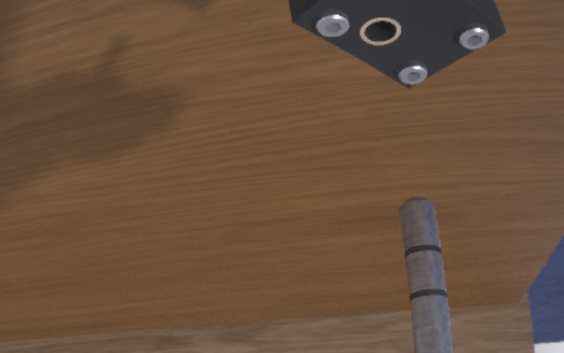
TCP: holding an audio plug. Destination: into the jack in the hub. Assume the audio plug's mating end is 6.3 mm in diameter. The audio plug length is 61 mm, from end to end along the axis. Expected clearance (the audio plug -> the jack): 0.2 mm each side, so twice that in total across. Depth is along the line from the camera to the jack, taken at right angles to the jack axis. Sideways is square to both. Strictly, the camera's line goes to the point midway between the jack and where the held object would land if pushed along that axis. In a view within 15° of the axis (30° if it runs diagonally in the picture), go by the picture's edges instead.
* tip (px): [415, 202]
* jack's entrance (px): [380, 31]
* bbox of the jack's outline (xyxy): [364, 20, 396, 41]
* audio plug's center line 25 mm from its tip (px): [433, 346]
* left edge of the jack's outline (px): [364, 34]
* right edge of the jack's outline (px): [396, 28]
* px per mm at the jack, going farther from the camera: 3.2
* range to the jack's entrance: 13.1 cm
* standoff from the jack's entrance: 38.5 mm
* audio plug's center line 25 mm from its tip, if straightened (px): [432, 346]
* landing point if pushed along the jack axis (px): [380, 31]
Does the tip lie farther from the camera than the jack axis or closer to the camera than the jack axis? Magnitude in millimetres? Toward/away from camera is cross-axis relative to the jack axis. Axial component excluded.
0.0 mm
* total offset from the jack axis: 0.0 mm
